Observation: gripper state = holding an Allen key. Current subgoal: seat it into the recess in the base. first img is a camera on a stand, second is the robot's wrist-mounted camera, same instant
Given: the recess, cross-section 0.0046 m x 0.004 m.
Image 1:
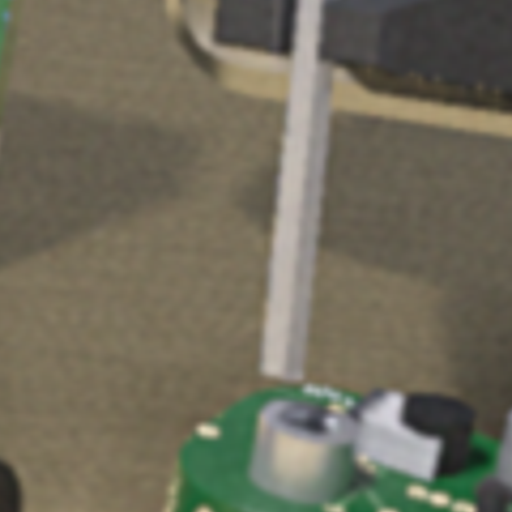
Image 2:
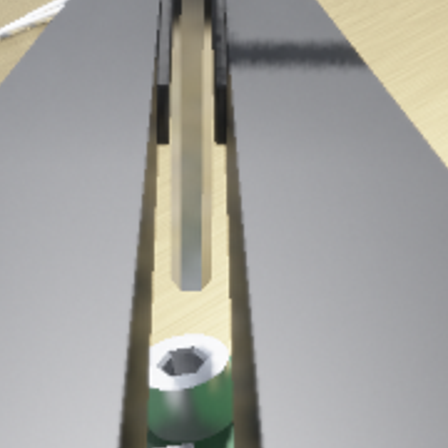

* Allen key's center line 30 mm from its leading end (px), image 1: [314, 54]
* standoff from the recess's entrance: 6 mm
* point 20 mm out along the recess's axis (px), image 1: [354, 227]
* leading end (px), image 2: [191, 281]
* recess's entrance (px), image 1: [311, 422]
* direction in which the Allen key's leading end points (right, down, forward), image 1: [-0.09, 0.97, 0.23]
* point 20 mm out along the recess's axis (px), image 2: [147, 186]
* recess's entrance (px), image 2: [182, 361]
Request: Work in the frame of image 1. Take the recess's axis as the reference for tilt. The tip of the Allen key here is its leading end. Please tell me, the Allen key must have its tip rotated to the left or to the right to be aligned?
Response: To the left.
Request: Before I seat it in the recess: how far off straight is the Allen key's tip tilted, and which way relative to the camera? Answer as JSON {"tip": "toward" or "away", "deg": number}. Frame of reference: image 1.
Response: {"tip": "toward", "deg": 12}
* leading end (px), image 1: [281, 375]
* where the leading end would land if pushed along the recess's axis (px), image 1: [268, 431]
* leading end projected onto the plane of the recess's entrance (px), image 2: [200, 329]
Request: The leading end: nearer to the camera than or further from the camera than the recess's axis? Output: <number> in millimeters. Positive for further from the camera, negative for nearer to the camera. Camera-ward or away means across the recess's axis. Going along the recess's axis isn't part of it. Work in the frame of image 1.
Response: -4
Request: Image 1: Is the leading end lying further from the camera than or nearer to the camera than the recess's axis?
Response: nearer
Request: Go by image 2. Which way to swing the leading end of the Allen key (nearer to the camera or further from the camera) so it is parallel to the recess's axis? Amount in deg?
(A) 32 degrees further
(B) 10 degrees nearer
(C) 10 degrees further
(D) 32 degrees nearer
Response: B
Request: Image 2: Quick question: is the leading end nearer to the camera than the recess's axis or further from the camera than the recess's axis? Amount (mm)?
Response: further, 5 mm
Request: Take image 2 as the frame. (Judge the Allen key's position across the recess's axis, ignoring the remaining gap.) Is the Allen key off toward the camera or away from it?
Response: away
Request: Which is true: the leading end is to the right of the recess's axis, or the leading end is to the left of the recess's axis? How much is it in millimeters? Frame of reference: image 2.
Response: right, 3 mm
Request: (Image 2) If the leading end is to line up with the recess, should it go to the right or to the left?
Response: left
